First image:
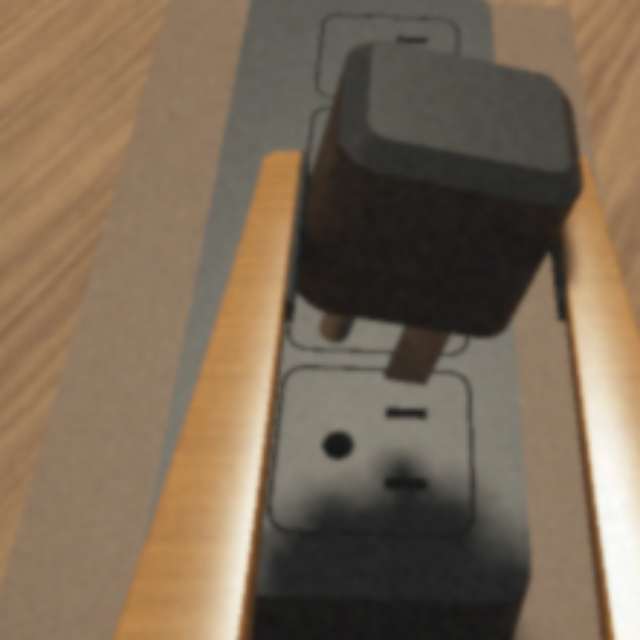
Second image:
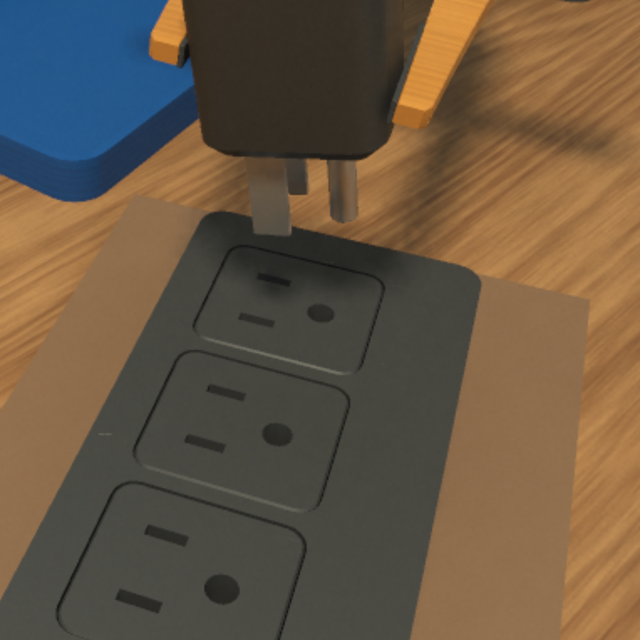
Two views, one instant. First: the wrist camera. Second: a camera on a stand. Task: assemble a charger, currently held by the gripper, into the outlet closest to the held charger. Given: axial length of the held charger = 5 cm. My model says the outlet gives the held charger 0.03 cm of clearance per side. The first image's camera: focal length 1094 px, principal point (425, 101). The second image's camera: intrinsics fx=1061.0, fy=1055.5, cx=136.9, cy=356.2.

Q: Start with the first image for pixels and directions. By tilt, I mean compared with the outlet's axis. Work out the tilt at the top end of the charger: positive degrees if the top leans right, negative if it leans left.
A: +12°
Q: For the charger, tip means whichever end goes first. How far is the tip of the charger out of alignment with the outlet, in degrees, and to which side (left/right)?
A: 12 degrees, left
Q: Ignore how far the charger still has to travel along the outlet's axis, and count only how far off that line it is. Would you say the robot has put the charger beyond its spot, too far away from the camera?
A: Yes
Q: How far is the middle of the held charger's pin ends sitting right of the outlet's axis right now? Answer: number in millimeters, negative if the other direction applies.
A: -1.4
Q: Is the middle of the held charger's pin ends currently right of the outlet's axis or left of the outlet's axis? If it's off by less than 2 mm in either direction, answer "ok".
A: ok
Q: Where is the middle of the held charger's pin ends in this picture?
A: (372, 338)
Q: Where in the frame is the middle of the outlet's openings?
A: (374, 446)
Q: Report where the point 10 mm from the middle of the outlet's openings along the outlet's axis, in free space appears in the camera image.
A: (376, 412)
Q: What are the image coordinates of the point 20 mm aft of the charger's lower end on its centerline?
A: (406, 255)
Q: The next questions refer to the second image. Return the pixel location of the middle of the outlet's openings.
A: (291, 305)
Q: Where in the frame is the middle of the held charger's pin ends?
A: (310, 214)
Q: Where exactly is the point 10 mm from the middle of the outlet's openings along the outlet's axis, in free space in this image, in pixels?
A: (297, 266)
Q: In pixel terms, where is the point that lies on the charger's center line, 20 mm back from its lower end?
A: (302, 112)
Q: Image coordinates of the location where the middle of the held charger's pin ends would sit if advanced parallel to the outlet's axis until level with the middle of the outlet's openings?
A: (293, 318)
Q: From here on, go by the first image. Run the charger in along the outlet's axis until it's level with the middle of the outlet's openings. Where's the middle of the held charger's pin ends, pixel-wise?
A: (367, 427)
